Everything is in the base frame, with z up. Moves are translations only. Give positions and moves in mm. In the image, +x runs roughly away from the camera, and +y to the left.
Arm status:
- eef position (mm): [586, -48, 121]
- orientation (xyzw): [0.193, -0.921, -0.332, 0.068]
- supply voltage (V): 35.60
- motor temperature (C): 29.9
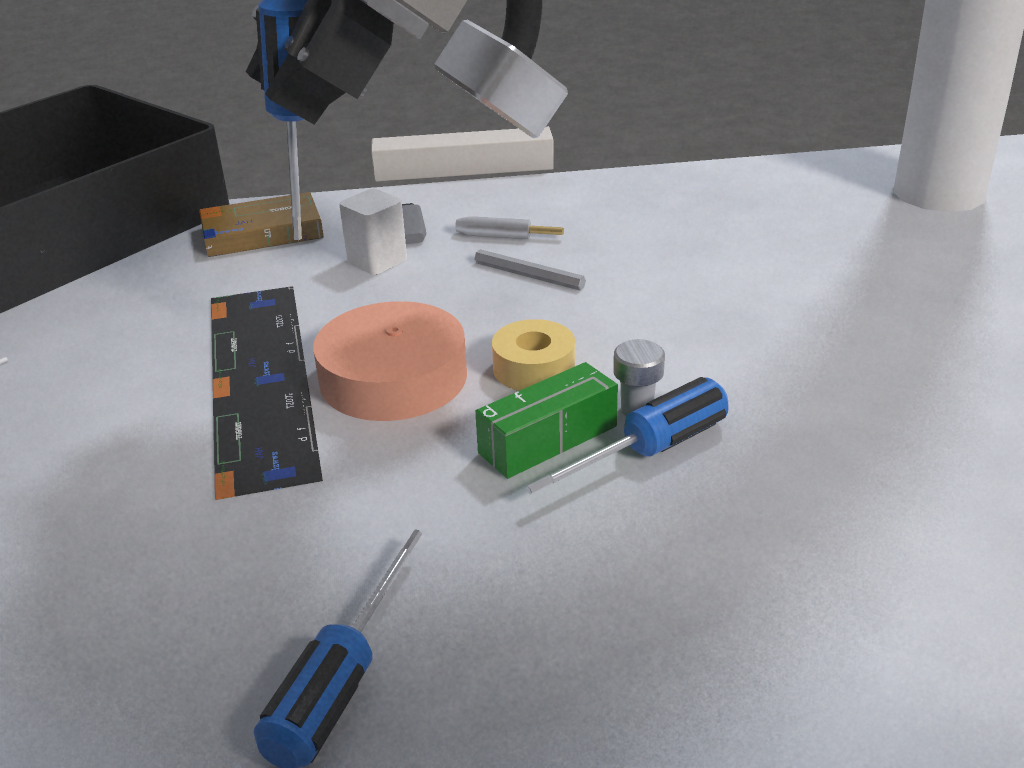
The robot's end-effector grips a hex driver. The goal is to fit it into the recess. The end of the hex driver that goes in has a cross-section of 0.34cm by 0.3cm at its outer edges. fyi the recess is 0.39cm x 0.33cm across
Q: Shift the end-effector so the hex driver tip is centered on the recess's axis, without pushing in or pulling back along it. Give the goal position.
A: [588, -81, 121]
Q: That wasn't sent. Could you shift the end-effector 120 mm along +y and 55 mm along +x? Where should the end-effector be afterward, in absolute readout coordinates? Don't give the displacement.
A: [641, 72, 121]
